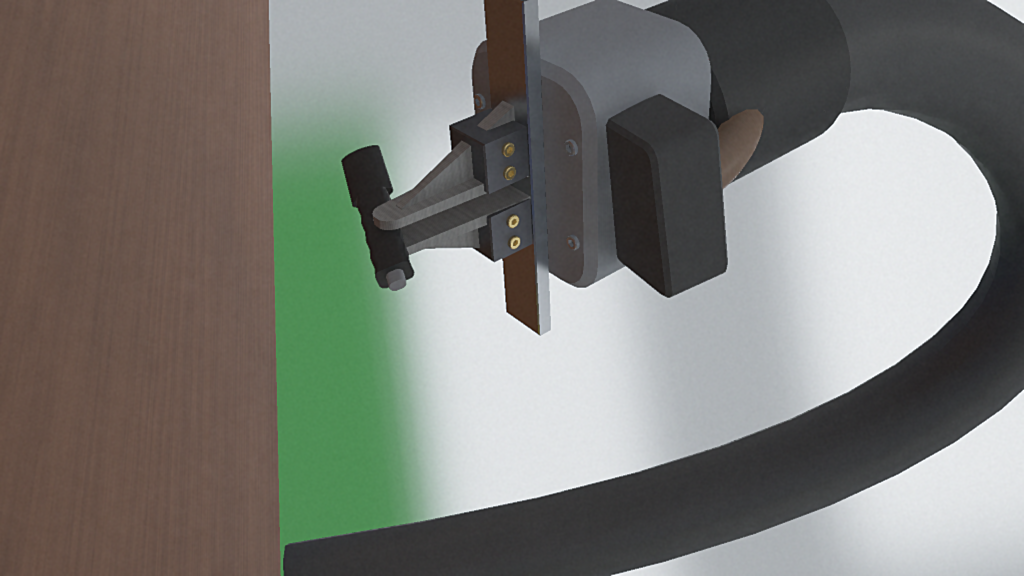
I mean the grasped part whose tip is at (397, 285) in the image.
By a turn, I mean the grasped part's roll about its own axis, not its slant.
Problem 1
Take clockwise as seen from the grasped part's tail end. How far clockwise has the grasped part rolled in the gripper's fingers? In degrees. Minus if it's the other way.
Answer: +14

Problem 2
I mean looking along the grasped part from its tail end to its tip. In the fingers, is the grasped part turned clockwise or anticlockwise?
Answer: Clockwise

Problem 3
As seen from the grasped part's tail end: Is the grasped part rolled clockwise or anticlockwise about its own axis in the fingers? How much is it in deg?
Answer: Clockwise, 14°

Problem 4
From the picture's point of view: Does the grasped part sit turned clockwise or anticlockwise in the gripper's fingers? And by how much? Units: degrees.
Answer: Anticlockwise, 14°
